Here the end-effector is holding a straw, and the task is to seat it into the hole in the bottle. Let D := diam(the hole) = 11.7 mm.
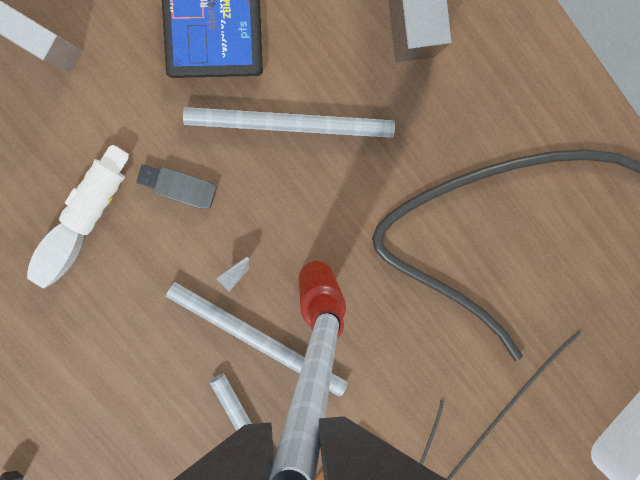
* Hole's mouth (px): (327, 325)
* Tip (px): (326, 325)
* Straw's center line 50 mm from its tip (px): (317, 365)
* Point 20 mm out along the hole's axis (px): (330, 337)
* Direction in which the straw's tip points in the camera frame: [0.08, -0.14, 0.99]
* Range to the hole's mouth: 26.2 cm
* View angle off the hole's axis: 15°
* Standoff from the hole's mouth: 1.4 mm
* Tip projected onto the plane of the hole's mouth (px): (326, 324)
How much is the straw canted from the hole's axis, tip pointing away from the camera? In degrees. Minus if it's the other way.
0
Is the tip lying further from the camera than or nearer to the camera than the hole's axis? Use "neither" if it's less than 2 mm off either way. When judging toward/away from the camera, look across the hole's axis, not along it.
neither
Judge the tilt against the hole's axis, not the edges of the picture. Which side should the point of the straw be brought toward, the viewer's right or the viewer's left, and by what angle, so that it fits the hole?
The viewer's left, 7°
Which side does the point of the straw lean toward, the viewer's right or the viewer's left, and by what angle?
The viewer's right, 7°
